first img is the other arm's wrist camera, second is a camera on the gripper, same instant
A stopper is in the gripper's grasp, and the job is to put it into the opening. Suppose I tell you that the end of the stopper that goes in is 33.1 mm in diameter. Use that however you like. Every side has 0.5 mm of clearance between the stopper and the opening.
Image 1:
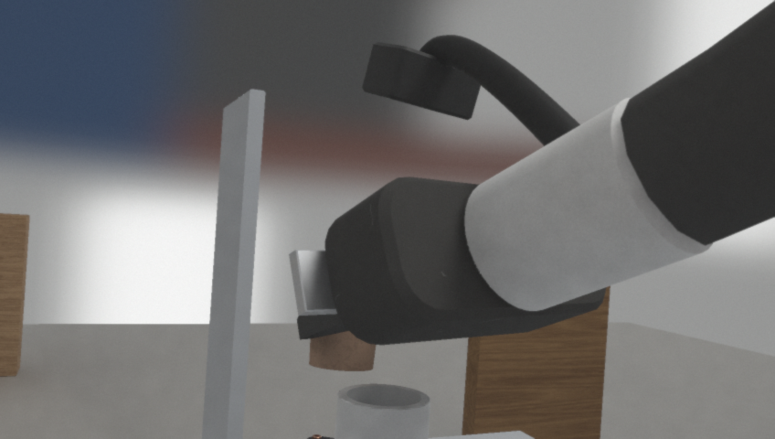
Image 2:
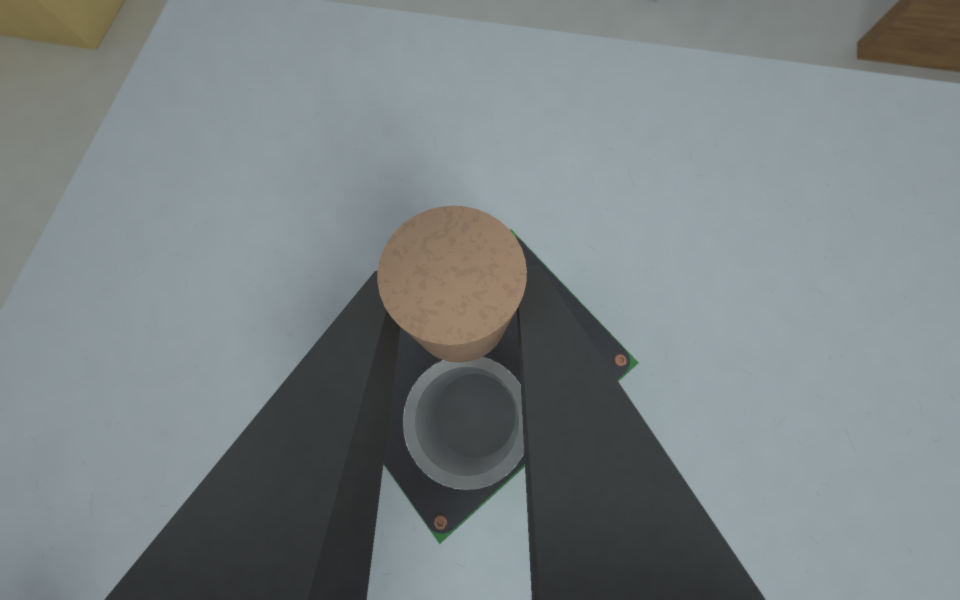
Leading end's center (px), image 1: (341,366)
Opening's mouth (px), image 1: (384,395)
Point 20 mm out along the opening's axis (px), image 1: (387,351)
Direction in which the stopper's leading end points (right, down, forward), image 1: [-0.08, 0.99, -0.08]
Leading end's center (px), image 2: (459,315)
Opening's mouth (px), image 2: (466,419)
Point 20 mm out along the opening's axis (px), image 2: (459,423)
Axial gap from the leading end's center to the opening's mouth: 6 mm
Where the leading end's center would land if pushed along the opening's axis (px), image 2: (461,318)
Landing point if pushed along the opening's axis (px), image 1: (340,378)
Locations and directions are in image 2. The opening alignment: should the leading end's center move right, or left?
Right
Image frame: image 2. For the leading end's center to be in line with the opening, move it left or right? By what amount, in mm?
2 mm right
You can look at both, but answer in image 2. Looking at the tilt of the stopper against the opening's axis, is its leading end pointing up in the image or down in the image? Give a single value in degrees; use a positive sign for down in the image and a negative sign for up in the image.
3
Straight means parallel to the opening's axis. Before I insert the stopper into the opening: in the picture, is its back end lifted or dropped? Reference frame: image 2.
Lifted
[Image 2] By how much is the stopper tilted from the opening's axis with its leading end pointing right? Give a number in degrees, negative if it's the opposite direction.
-4
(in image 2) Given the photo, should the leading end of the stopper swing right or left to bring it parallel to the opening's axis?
Right
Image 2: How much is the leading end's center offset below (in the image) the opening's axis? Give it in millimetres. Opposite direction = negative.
-33
